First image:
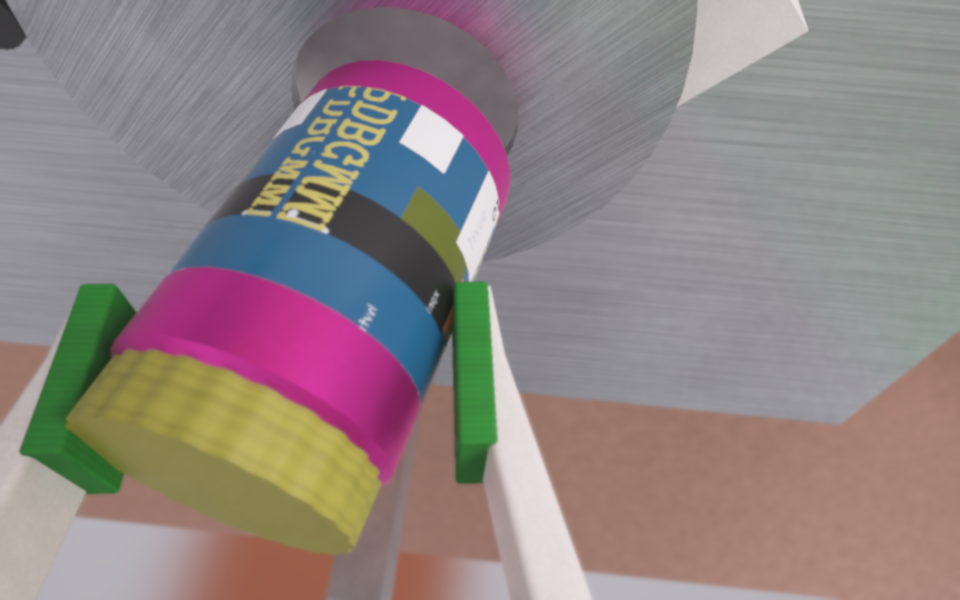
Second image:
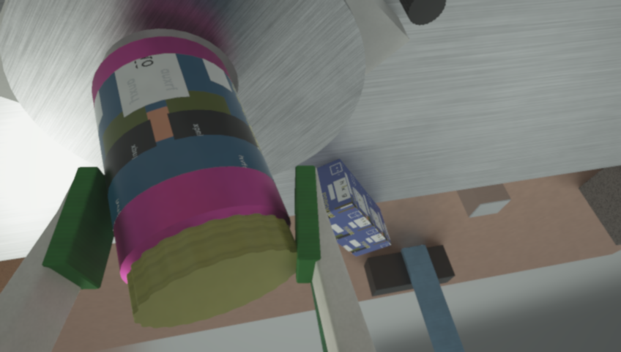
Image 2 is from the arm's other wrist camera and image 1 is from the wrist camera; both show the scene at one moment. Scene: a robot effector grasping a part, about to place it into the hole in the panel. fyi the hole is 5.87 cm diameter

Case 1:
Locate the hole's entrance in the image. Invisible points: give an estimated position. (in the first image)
(405, 115)
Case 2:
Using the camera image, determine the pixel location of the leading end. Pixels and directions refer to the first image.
(409, 154)
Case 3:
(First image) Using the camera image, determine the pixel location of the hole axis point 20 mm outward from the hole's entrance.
(391, 169)
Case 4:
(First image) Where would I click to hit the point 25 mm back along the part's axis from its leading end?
(370, 221)
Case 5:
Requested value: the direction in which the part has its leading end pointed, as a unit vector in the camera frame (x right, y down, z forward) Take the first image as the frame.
[0.31, -0.77, 0.56]
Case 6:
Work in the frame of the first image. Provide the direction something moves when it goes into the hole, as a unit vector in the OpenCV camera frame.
[0.10, -0.82, 0.56]
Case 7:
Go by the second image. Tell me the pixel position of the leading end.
(165, 89)
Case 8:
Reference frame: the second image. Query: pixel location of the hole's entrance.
(173, 85)
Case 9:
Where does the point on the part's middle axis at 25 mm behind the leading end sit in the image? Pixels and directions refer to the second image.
(177, 132)
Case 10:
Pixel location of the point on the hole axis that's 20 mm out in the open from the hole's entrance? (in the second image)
(173, 117)
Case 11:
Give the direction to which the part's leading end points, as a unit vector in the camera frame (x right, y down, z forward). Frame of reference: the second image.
[-0.39, -0.80, 0.47]
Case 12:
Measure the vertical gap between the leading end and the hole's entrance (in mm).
8.3
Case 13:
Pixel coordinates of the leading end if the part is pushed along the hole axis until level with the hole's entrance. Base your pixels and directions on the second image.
(165, 76)
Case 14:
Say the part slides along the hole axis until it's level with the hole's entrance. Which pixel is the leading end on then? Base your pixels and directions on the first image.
(414, 132)
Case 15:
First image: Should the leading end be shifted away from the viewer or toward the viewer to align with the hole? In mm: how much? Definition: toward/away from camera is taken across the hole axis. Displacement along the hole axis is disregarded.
4.9 mm toward
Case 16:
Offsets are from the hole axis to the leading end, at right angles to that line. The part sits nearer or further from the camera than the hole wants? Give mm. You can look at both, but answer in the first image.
Further, 4.9 mm.
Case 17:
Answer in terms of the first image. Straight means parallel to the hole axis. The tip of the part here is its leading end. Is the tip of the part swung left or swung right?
It's swung right.
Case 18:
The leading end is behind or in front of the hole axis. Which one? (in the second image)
in front
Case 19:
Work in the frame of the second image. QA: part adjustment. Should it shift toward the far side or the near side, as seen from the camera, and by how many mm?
Far side, 4.7 mm
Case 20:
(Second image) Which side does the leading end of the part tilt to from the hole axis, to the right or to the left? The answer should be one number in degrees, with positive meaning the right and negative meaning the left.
-12
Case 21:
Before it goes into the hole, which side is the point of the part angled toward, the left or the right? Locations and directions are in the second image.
It's angled toward the left.
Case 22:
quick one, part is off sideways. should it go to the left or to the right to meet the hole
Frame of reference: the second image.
to the right
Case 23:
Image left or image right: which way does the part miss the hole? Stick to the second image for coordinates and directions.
Image left
